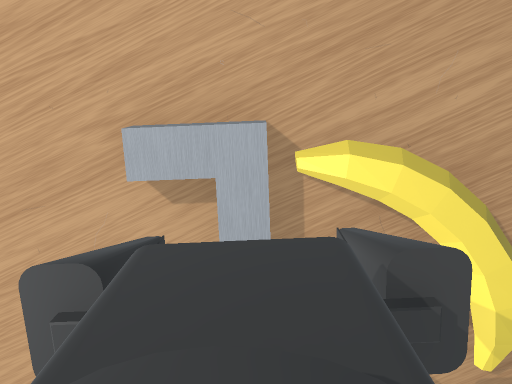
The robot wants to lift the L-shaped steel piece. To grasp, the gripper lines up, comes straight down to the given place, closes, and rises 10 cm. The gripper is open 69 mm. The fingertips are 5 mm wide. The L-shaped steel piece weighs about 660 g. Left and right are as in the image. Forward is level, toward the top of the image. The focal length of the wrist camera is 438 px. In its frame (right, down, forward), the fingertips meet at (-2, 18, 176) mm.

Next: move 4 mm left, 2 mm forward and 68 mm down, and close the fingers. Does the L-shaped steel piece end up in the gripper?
Yes.

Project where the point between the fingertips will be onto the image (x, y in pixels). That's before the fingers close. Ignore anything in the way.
(244, 194)
